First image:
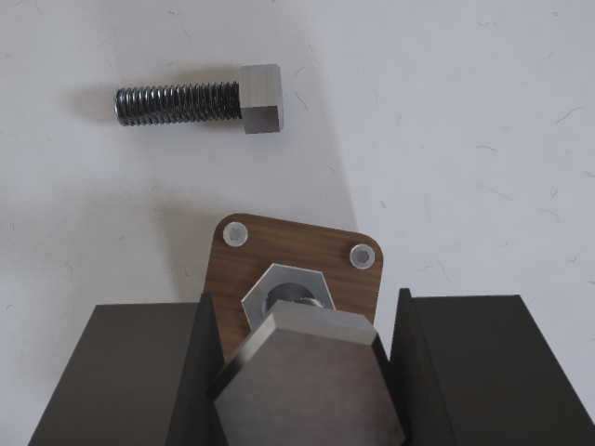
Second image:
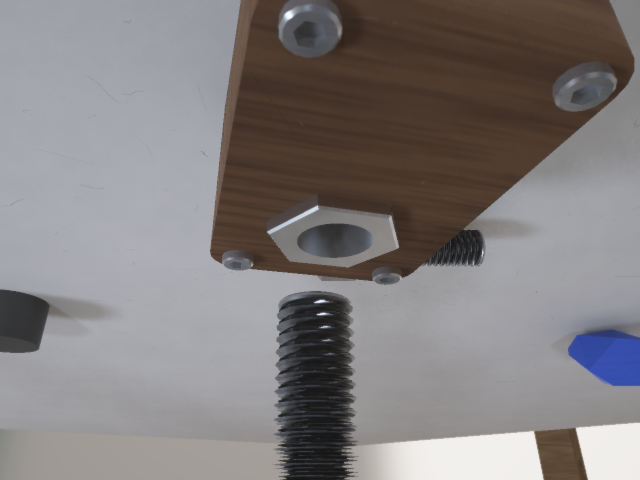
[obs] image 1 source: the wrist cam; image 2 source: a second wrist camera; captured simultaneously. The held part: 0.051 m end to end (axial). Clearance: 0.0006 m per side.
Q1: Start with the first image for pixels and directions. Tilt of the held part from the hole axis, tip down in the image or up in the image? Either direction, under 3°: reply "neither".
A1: neither

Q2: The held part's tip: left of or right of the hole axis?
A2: Right

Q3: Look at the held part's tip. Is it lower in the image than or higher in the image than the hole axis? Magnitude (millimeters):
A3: 1.4 mm lower
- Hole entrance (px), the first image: (289, 310)
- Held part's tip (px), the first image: (305, 325)
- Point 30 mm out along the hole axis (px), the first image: (284, 336)
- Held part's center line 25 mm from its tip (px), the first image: (306, 354)
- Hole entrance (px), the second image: (335, 241)
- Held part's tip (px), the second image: (314, 303)
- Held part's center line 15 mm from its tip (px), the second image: (315, 403)
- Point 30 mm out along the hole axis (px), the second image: (340, 429)
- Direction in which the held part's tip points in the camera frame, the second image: [0.00, -0.89, 0.46]
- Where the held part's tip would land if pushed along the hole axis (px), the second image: (314, 237)
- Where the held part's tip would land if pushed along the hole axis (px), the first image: (305, 316)
